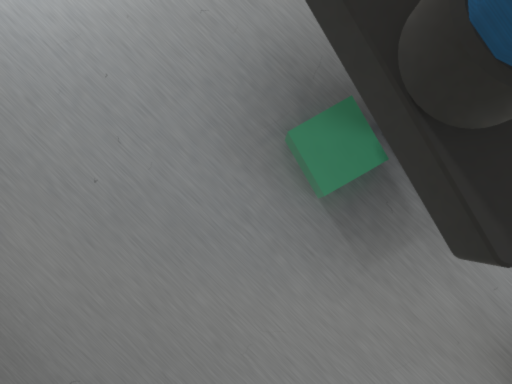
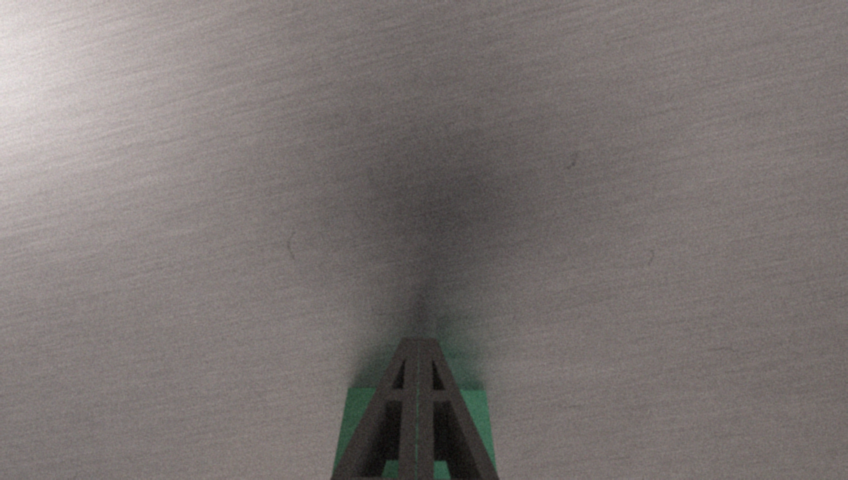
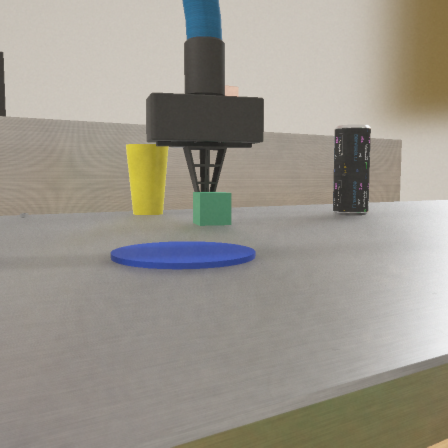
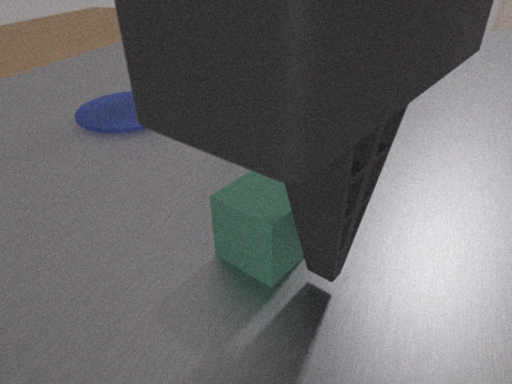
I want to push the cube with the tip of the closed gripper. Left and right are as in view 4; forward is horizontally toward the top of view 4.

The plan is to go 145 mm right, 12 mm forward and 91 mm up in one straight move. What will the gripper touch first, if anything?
Nothing
